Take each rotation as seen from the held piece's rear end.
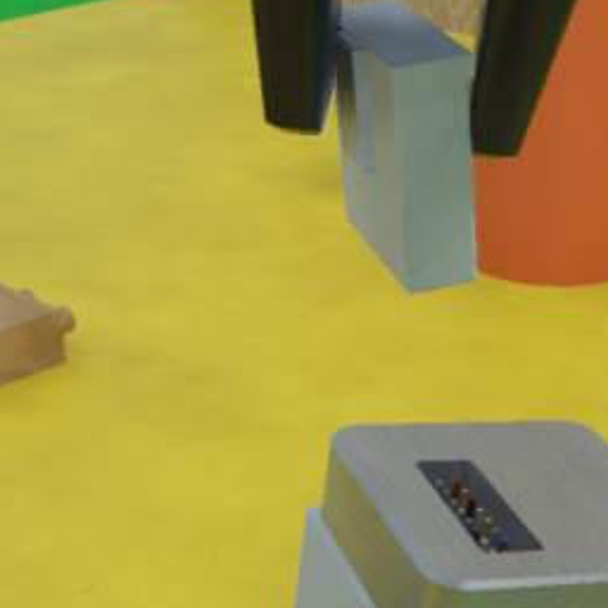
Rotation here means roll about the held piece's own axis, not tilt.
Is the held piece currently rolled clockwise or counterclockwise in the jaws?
counterclockwise

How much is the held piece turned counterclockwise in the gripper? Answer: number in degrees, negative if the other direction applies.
21
